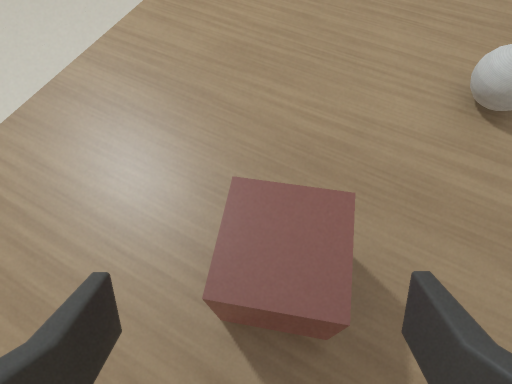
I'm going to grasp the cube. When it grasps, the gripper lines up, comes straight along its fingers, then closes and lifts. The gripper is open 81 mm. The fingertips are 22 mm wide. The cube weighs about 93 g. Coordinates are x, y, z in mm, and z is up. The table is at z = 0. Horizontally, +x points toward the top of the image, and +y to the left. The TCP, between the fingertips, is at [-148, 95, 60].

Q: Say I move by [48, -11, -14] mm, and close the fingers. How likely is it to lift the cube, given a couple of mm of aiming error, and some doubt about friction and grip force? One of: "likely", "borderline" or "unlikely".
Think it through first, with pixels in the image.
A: Open fingertips: [185, 182] and [395, 179]
Their height above the table: 46 mm
Way in: clear.
The fingers overlap it by 14 mm from their tips.
Width at the pads: 48 mm
Once gripped, the pads press on it about 5° from head-on.
Weight: about 93 g
Center of mass: [282, 262]
The pads can hold that.
Answer: likely

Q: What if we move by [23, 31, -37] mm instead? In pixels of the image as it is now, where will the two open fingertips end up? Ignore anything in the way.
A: [89, 265] and [283, 264]

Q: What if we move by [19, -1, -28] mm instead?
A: [159, 266] and [371, 265]

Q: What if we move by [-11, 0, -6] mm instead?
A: [117, 347] and [406, 349]

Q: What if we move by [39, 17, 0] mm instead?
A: [90, 184] and [328, 182]
